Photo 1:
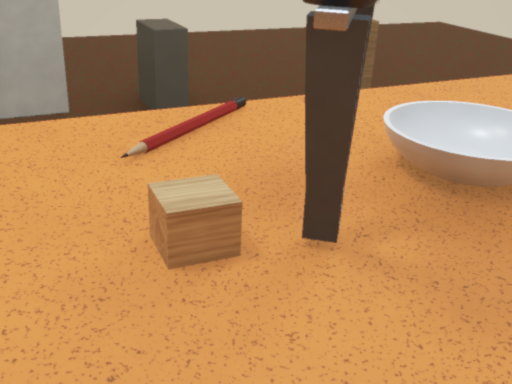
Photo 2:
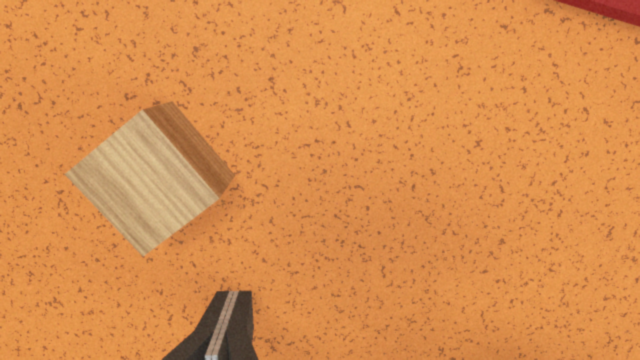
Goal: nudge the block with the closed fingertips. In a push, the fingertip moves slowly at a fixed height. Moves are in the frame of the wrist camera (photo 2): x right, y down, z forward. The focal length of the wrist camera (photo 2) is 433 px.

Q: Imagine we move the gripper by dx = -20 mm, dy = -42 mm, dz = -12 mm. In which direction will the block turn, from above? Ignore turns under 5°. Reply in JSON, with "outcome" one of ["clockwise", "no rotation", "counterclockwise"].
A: {"outcome": "clockwise"}

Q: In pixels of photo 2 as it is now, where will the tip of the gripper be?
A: [173, 202]

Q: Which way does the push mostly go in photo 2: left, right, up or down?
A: up

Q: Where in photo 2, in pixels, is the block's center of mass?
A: [158, 175]
